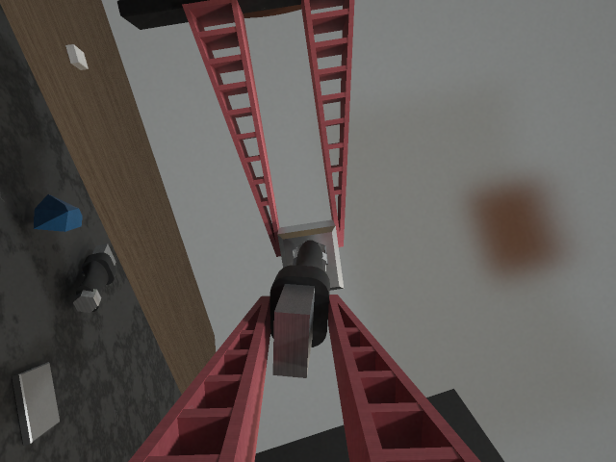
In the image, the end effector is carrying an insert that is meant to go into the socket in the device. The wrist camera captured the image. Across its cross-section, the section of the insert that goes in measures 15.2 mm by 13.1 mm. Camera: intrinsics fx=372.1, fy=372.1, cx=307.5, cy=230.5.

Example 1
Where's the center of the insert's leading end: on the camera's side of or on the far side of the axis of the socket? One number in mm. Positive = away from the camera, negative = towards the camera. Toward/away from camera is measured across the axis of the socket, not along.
-0.1
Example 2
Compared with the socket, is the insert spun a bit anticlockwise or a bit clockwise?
clockwise
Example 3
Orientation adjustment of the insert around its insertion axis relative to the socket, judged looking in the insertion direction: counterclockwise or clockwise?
counterclockwise
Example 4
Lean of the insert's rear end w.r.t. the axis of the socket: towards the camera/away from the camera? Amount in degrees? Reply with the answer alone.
1° away
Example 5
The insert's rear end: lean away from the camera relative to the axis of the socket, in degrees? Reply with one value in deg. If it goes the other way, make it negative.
1
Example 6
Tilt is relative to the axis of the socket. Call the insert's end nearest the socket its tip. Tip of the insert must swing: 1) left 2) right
1
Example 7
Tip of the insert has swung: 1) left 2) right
2
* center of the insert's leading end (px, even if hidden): [310, 261]
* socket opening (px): [310, 257]
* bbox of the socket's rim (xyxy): [293, 240, 326, 273]
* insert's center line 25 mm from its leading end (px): [305, 284]
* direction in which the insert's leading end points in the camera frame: [0.09, -0.25, 0.97]
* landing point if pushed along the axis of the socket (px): [310, 257]
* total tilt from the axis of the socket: 7°
